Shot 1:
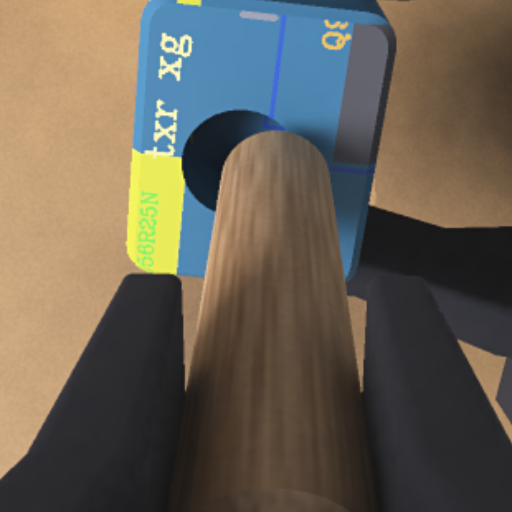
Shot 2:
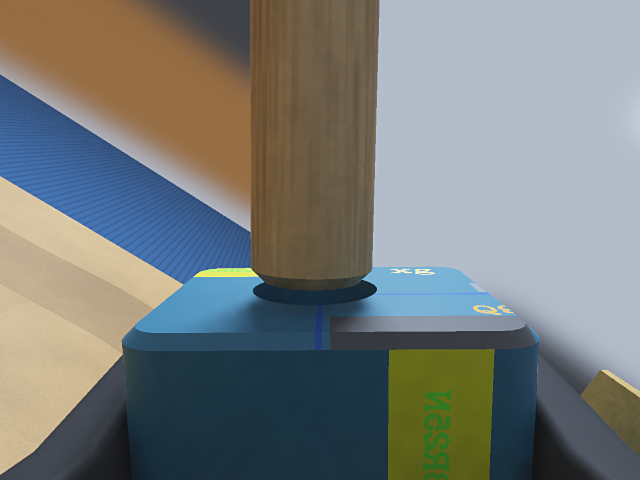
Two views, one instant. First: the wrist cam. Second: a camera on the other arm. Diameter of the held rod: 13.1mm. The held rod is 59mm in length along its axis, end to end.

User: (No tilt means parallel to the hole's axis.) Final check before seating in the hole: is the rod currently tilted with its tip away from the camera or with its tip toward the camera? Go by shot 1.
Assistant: It is tilted with its tip 2° away from the camera.
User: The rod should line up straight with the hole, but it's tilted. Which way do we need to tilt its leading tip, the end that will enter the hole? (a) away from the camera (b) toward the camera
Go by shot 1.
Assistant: b
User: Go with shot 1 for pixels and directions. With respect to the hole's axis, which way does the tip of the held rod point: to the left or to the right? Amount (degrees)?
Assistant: 1° right
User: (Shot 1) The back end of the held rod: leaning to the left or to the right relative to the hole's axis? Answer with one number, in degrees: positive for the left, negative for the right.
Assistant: +1
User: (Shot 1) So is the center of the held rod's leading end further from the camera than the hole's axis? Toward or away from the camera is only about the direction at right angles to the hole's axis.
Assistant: Yes
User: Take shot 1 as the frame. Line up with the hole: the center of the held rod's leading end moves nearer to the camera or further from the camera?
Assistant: Nearer
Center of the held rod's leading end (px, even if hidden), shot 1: x=275, y=176
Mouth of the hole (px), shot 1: x=240, y=164
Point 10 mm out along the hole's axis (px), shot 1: x=238, y=201
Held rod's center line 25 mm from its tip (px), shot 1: x=274, y=283
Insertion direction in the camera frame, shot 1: [-0.03, -0.36, 0.93]
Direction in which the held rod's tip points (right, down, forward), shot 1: [0.00, -0.33, 0.94]
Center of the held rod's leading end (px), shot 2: x=311, y=280
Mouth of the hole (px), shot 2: x=314, y=288
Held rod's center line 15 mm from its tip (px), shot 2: x=313, y=139
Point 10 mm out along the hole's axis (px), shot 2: x=313, y=203
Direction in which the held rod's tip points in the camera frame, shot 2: [-0.02, 0.99, 0.12]
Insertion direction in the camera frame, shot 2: [0.01, 0.99, 0.14]
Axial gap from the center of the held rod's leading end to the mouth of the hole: 2.0 mm
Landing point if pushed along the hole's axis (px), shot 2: x=311, y=298
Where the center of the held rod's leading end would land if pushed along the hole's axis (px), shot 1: x=275, y=170
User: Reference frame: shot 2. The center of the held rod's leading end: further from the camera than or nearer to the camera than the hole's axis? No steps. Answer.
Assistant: Nearer
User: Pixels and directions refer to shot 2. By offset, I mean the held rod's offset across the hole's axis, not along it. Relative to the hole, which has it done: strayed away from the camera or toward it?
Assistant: toward
